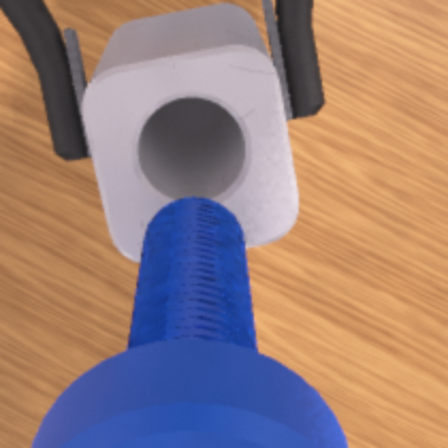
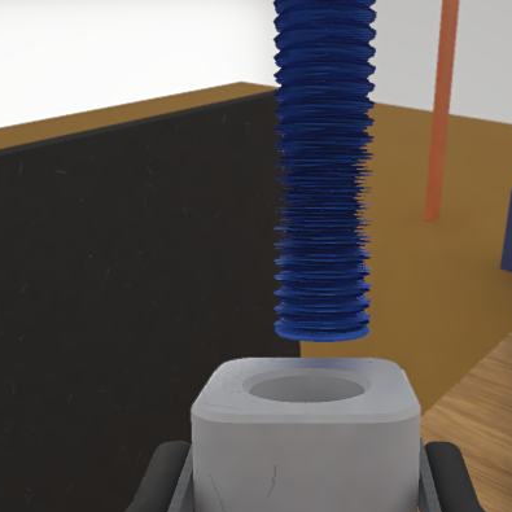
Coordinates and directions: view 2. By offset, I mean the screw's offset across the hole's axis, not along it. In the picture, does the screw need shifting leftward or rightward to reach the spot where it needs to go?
It needs shifting leftward.
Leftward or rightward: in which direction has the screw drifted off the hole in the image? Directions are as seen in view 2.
Rightward
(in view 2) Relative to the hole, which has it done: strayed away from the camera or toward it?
away
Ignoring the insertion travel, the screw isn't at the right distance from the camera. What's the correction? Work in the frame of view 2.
Bring it closer to the camera.
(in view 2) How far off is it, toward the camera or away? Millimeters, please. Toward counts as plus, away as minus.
-16.3 mm
